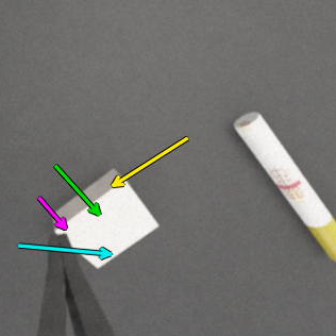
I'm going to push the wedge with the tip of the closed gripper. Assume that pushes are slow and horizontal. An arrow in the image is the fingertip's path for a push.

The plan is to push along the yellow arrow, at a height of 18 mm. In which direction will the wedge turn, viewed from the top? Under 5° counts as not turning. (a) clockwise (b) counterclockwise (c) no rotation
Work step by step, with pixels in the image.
The push goes from (186, 138) to (113, 185).
In the image, it goes mostly left.
The center of mass is at (101, 217). Projected to the push's height, it's at (104, 221).
The push's line passes above the center of mass.
Pushing left, above the center of mass, turns it counterclockwise.
Answer: b
